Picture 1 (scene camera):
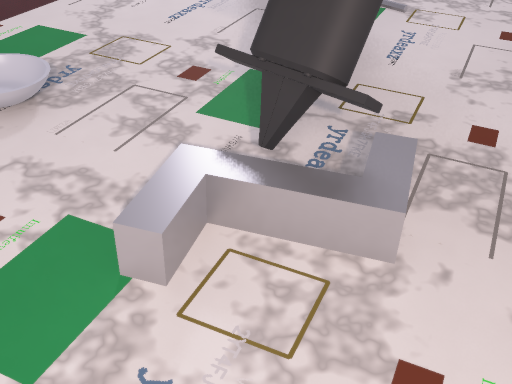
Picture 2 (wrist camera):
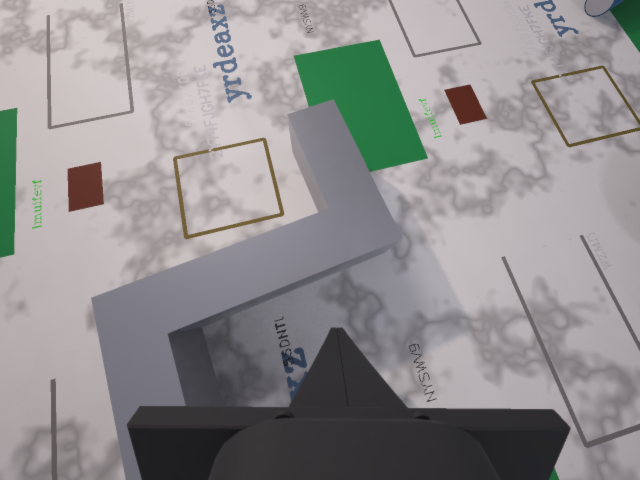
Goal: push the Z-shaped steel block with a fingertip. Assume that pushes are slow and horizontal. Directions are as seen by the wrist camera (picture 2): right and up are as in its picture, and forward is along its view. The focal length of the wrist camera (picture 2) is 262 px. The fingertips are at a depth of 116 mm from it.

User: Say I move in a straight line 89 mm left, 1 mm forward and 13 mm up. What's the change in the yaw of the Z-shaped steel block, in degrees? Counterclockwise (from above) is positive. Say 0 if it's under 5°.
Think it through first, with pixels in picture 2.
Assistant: The push goes from (336, 336) to (138, 306).
In picture 2, it goes mostly left.
The center of mass is at (260, 271).
The push's line passes below the center of mass.
Pushing left, below the center of mass, turns it clockwise.
Answer: -17

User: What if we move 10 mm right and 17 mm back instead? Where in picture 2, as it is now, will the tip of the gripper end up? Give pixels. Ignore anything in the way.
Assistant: (365, 351)

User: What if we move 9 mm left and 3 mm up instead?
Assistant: (314, 328)

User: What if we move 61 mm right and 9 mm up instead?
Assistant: (473, 315)
